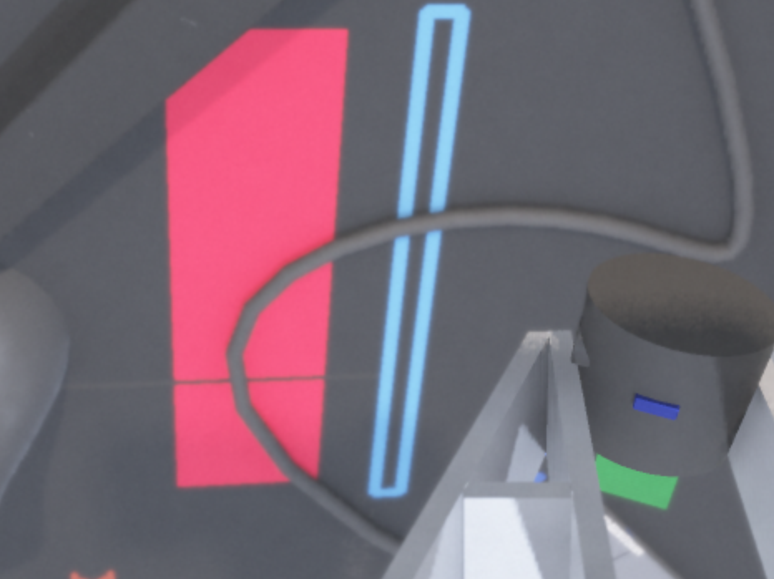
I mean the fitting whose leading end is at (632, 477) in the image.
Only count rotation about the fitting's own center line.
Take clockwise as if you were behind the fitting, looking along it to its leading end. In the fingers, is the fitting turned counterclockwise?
no
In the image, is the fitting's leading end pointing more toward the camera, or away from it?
away
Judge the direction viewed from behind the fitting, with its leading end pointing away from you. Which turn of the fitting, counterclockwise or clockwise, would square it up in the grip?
counterclockwise
